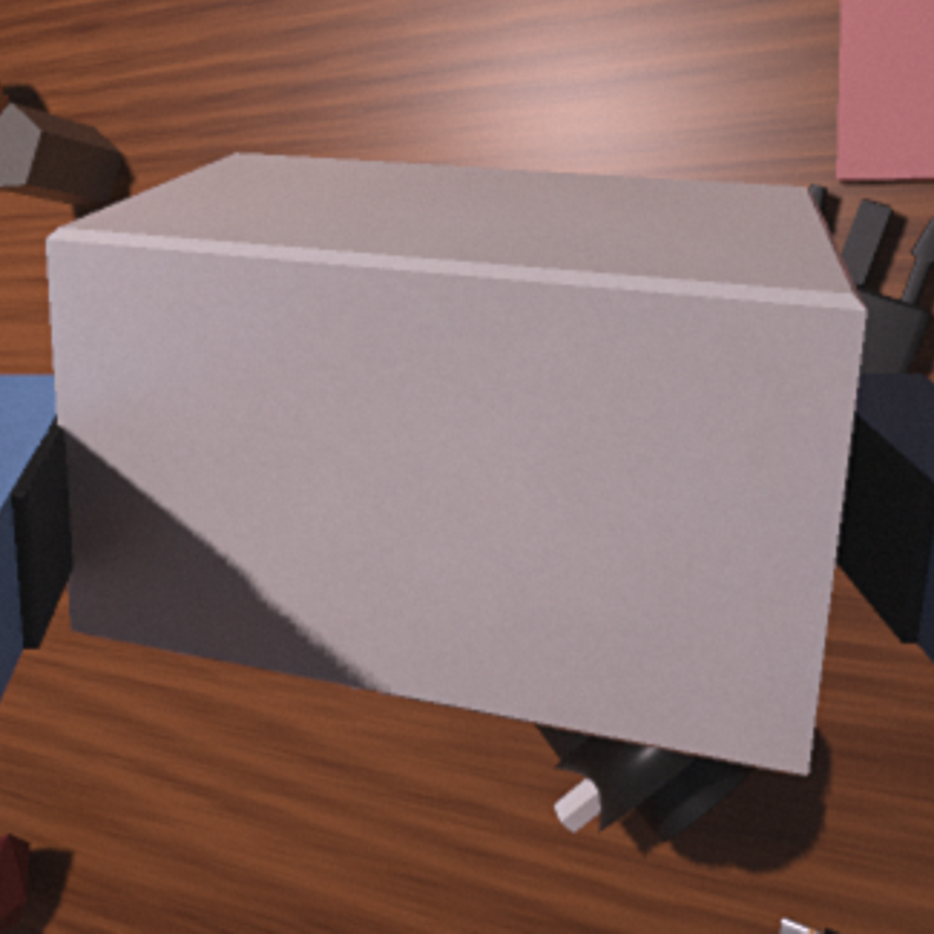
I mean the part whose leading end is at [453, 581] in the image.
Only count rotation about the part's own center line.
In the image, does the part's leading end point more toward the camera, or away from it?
Away

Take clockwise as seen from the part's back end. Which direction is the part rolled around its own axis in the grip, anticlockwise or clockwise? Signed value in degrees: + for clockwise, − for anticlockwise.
18
